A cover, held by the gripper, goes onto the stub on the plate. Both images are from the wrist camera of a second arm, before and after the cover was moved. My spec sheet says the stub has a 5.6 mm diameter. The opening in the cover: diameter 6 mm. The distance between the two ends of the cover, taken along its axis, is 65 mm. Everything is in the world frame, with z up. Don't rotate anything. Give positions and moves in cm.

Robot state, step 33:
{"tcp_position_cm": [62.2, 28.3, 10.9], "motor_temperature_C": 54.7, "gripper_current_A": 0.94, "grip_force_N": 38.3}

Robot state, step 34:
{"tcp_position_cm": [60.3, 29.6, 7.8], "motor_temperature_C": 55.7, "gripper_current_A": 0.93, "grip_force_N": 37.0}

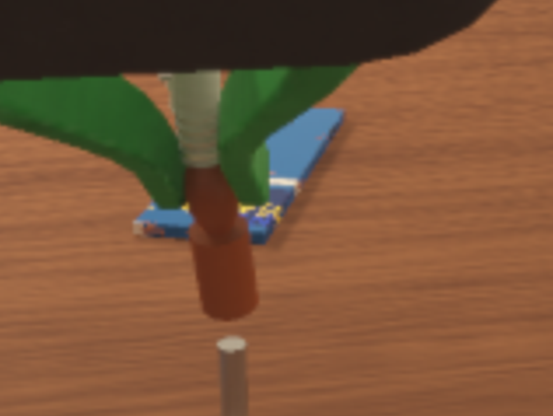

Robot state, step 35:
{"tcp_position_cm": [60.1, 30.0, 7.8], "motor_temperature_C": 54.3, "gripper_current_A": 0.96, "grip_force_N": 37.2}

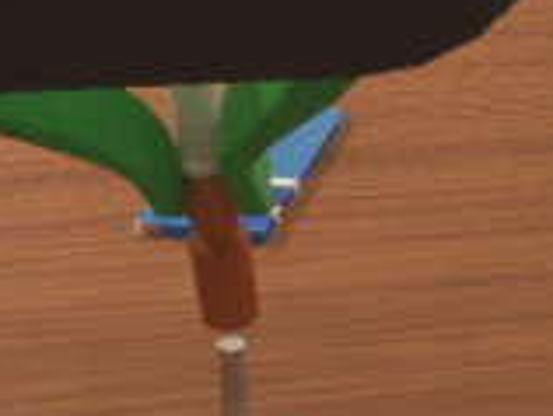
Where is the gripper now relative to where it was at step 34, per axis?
[-0.2, 0.4, 0.0]
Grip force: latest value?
37.2 N
